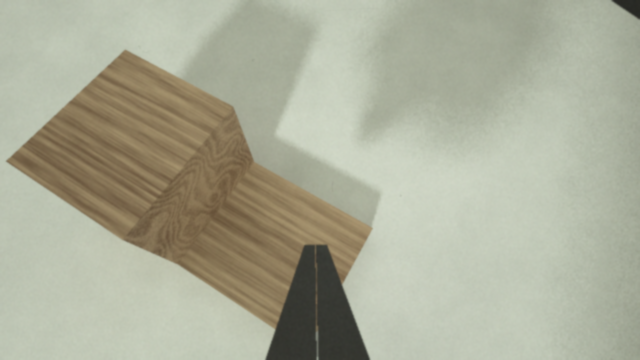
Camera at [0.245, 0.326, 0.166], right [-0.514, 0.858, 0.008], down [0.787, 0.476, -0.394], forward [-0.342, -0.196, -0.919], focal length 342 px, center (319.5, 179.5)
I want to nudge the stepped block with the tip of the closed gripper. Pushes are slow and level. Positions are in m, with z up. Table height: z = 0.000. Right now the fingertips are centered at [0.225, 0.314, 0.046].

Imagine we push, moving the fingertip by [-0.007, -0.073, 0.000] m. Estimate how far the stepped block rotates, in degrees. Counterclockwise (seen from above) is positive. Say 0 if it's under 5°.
10

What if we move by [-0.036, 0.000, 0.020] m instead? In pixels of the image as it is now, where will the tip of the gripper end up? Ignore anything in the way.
[372, 147]

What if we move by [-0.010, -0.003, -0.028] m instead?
[322, 242]

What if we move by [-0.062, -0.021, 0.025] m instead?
[356, 59]
